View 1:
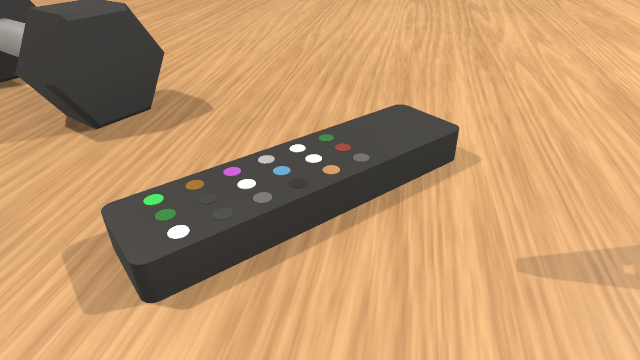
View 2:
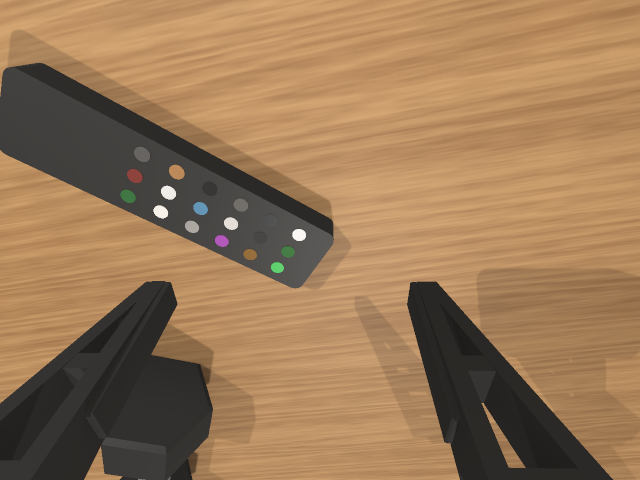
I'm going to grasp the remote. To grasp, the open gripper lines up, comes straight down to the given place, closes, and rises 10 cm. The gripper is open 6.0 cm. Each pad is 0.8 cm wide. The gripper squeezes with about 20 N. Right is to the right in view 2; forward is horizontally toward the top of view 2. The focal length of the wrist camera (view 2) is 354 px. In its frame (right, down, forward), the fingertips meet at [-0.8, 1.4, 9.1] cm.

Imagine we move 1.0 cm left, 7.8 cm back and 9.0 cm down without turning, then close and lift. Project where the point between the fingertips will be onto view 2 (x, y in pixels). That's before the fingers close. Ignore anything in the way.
[293, 293]

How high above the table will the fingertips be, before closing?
0.9 cm

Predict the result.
The fingers miss it, and close on air.

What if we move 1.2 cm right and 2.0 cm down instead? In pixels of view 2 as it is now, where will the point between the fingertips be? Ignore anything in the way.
[337, 249]

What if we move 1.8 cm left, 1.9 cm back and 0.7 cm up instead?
[224, 363]

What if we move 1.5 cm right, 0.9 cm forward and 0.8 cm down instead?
[347, 246]

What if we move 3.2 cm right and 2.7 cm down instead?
[399, 238]
